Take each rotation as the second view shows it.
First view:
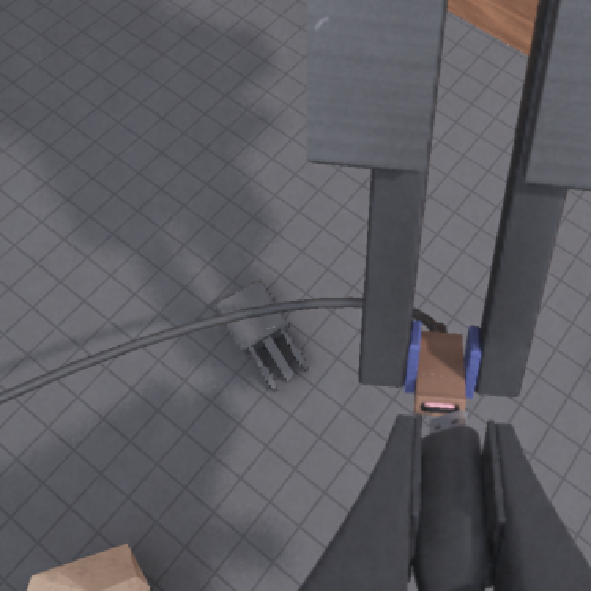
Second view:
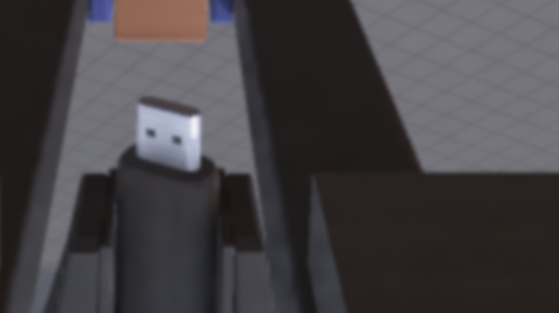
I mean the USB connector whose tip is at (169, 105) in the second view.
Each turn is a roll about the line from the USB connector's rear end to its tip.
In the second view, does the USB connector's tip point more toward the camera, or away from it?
Toward

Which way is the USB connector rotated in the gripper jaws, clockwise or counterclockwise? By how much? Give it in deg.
Clockwise, 28.1°

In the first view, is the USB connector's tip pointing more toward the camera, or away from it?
Away

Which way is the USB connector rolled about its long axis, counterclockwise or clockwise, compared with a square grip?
Clockwise
